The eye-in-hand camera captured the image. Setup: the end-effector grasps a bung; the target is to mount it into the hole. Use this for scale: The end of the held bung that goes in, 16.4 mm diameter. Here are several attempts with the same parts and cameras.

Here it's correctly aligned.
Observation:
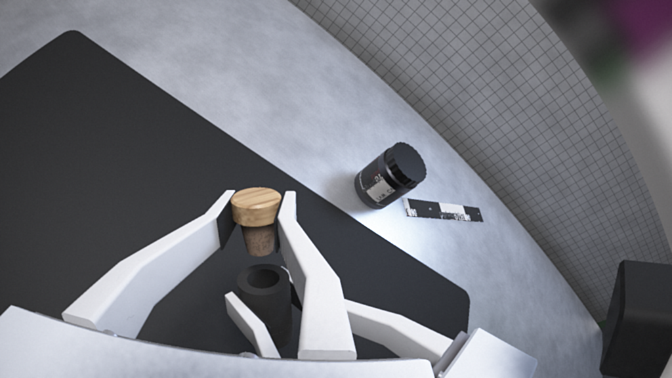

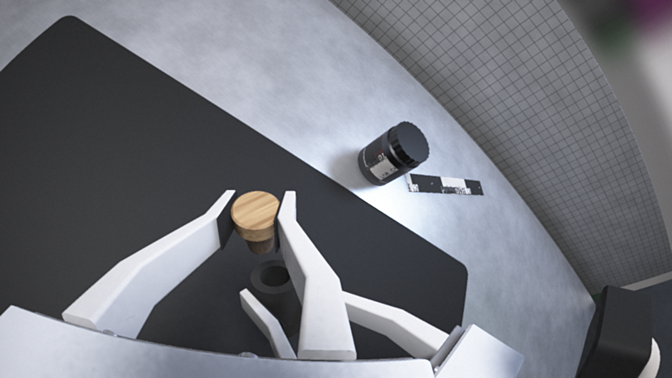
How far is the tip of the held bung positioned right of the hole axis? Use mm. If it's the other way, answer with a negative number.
-5
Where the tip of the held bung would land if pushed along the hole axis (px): (265, 275)
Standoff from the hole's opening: 22 mm

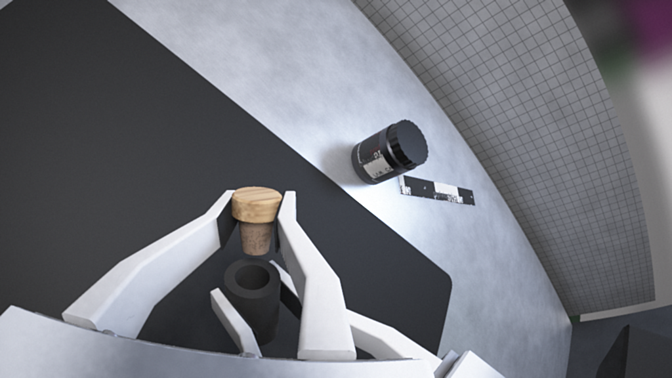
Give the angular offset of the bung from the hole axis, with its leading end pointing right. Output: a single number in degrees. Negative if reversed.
-1
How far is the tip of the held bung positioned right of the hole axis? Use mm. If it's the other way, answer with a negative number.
2
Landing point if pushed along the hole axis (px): (255, 263)
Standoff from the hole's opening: 10 mm

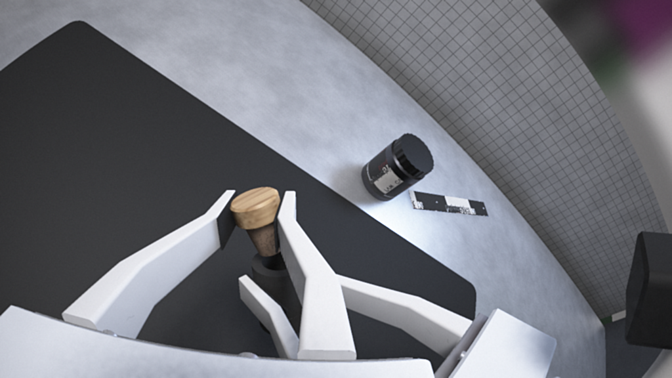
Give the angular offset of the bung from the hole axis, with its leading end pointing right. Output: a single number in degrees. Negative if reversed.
14
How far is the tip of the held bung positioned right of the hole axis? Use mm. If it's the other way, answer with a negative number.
-3
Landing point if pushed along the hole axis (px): (272, 262)
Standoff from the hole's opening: 8 mm

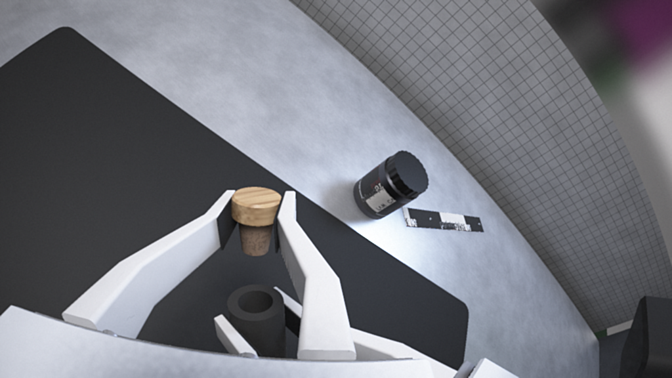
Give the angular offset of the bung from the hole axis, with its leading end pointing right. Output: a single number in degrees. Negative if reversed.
-5
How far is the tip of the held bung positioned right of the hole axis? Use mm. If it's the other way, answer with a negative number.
2
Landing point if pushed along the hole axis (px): (257, 281)
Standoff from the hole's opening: 20 mm
